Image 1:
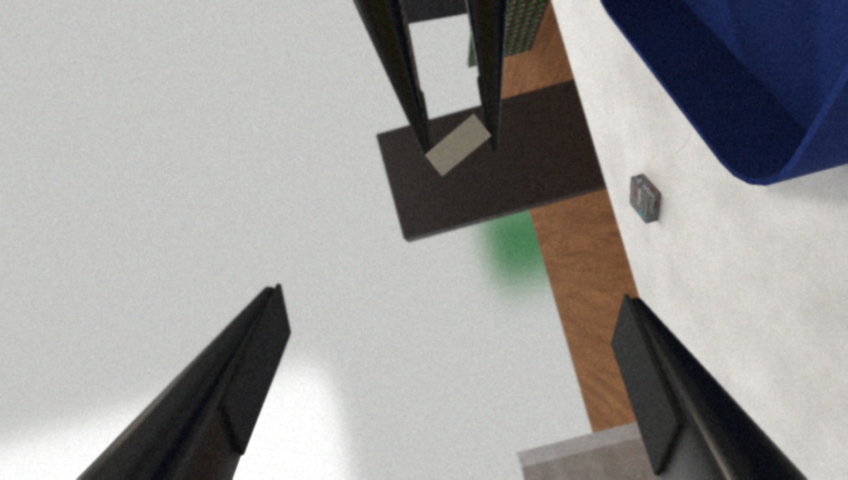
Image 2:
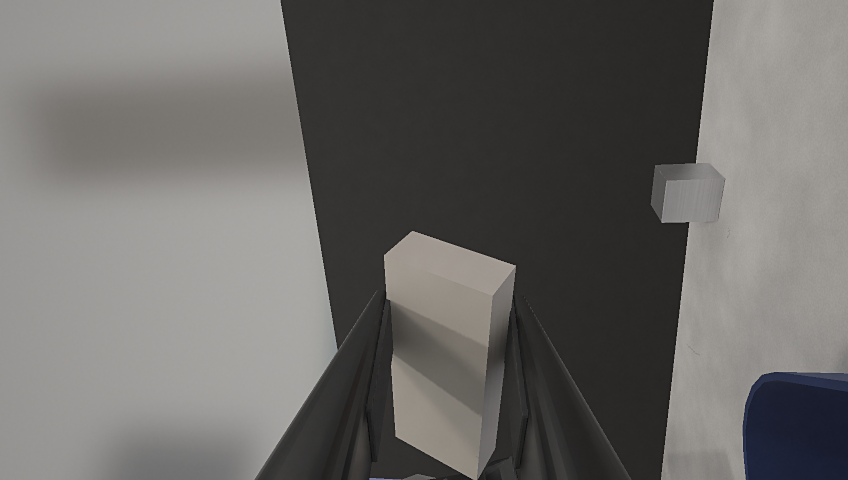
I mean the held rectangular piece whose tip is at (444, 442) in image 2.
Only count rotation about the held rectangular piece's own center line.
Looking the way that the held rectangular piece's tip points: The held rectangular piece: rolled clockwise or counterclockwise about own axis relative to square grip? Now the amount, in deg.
Clockwise, 29°
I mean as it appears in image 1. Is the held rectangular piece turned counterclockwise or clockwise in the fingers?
Counterclockwise
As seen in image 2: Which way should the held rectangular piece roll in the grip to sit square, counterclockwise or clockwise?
Counterclockwise
